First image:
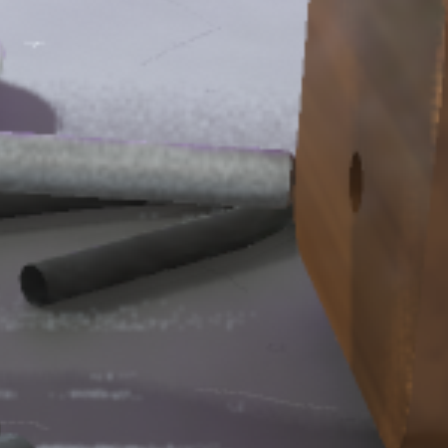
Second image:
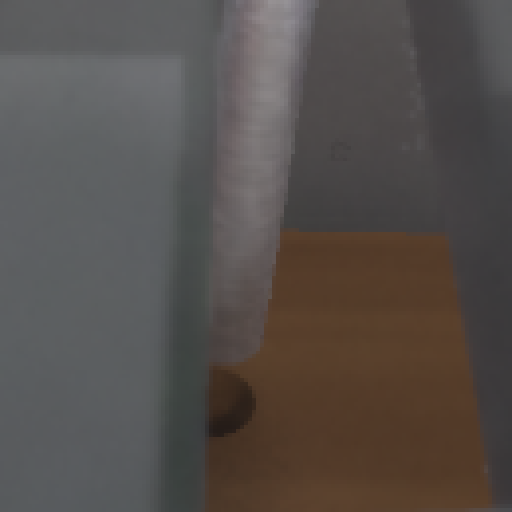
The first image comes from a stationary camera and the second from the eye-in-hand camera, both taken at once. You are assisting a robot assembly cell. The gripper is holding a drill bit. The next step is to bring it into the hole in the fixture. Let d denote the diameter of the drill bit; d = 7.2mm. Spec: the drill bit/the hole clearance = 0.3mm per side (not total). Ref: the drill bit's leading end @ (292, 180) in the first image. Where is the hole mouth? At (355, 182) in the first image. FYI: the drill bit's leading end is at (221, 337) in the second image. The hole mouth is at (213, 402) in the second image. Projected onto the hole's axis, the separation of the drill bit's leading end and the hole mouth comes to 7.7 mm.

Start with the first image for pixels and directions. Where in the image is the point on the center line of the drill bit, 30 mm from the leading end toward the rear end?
(41, 164)
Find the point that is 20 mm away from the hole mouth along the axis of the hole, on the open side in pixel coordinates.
(192, 181)
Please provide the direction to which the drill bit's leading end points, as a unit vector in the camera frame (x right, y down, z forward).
[0.97, 0.07, 0.22]
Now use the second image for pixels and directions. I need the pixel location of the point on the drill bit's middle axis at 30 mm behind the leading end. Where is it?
(261, 61)
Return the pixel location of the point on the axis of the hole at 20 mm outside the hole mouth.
(214, 228)
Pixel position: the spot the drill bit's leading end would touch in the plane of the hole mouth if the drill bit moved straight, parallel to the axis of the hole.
(220, 402)
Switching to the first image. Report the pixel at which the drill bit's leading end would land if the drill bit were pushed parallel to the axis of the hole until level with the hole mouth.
(354, 180)
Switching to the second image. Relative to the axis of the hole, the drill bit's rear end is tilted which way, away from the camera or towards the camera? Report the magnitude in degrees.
towards, 1°
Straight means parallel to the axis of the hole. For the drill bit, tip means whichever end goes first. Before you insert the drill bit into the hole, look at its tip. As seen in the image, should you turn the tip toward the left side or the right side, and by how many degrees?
The right side, 6 degrees
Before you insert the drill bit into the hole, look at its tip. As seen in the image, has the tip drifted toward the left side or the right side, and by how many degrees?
The left side, 6 degrees
